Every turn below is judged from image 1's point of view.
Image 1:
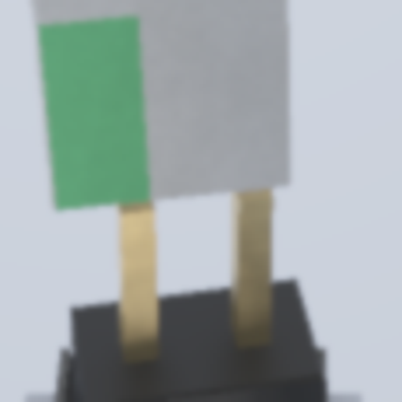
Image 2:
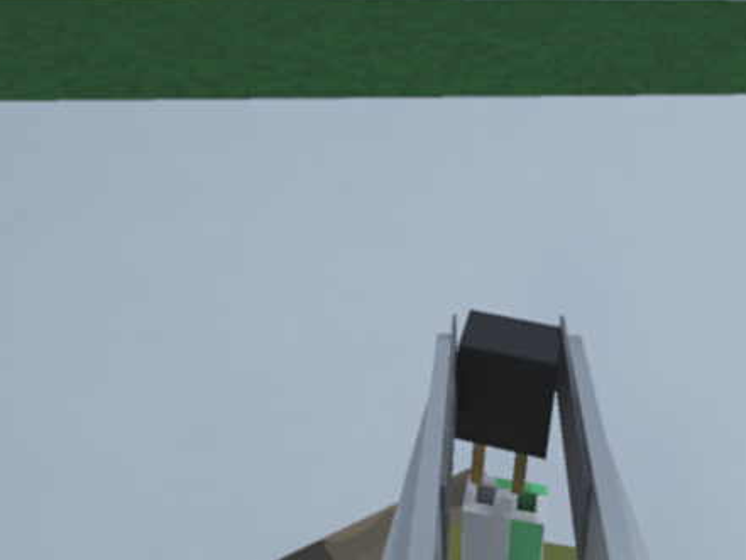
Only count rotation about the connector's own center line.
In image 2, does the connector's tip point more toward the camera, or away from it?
Away
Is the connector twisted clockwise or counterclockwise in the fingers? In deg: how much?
Counterclockwise, 12°
